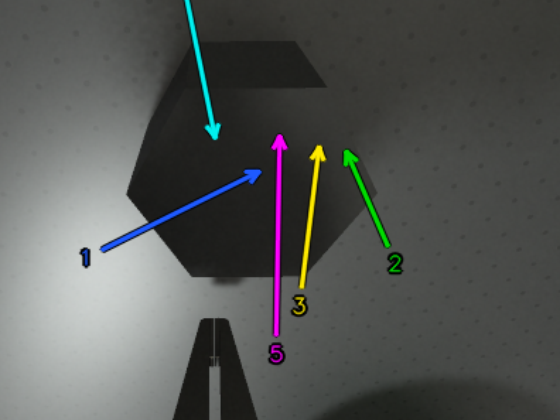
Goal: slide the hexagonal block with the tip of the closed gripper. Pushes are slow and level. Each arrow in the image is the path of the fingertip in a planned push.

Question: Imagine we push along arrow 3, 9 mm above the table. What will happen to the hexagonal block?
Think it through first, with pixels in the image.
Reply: The push goes from [301, 286] to [319, 147].
In the image, it goes mostly up.
The center of mass is at [245, 153]. Projected to the push's height, it's at [243, 138].
The push's line passes right of the center of mass.
Pushing up, right of the center of mass, turns it counterclockwise.
Answer: It slides, and turns counterclockwise by about 30° (seen from above).
